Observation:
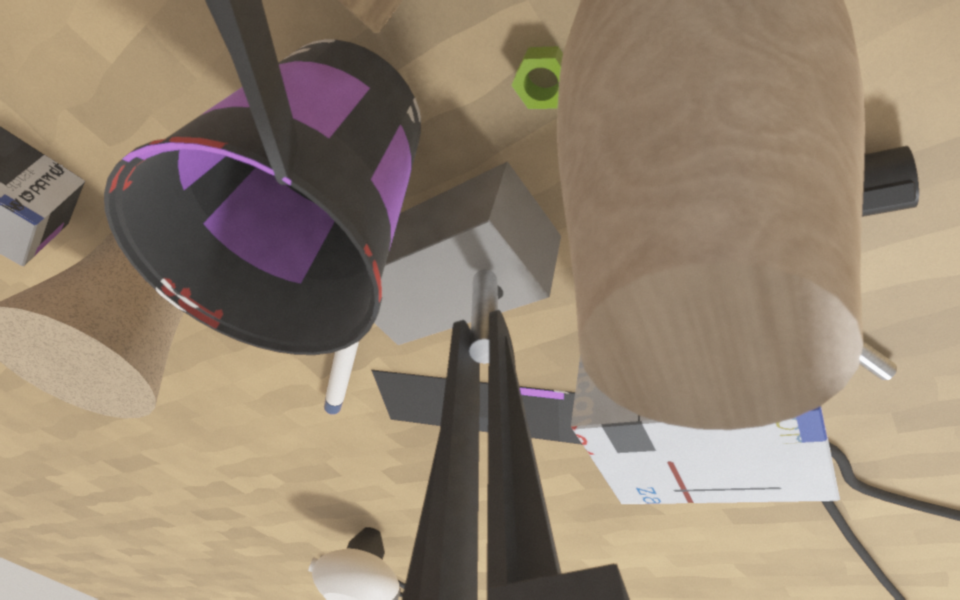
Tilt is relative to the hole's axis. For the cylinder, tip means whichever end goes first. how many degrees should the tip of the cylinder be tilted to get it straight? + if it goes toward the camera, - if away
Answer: +18°
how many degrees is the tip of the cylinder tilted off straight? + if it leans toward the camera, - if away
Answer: -18°
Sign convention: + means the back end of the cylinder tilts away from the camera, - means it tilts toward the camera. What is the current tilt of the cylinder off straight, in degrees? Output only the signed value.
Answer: -18
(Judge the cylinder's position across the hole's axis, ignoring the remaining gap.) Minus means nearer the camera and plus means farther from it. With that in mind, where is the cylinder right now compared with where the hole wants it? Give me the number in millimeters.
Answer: -7 mm
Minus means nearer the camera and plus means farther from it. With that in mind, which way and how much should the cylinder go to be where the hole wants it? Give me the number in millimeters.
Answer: +7 mm
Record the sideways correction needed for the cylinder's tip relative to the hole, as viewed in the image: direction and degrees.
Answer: Right, 8°
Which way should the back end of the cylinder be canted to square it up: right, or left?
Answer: It should be canted left.
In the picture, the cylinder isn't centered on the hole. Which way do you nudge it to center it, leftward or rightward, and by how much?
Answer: Rightward, 3 mm
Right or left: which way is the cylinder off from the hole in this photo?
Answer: It's off to the left.
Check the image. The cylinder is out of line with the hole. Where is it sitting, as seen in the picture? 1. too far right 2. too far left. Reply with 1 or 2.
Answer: 2
